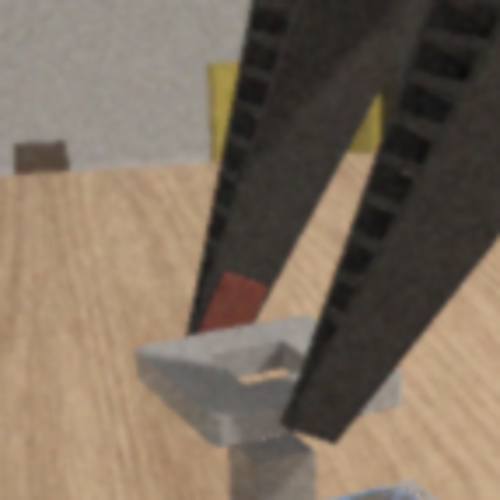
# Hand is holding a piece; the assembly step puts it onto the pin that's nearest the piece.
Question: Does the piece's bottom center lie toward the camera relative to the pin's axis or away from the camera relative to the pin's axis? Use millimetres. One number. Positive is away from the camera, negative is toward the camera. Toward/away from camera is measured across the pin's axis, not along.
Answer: 0.4
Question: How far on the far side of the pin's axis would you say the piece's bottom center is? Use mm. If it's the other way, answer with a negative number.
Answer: 0.4
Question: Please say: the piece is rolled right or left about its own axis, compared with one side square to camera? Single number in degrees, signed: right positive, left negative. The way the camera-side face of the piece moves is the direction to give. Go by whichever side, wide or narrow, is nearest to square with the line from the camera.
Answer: 26
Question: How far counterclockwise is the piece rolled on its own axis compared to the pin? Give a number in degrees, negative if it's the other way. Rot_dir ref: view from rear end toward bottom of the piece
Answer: 0
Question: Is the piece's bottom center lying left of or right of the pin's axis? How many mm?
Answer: Left, 1.1 mm
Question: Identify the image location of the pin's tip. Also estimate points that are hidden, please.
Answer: x=270, y=437
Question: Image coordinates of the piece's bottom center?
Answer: x=265, y=390
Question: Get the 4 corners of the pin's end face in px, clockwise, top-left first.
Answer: x=238, y=433, x=281, y=423, x=304, y=441, x=259, y=451
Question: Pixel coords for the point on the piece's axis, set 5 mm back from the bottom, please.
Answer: x=264, y=370
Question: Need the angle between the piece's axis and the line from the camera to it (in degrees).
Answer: 67°
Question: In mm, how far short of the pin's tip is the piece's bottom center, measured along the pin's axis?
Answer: 11.6 mm
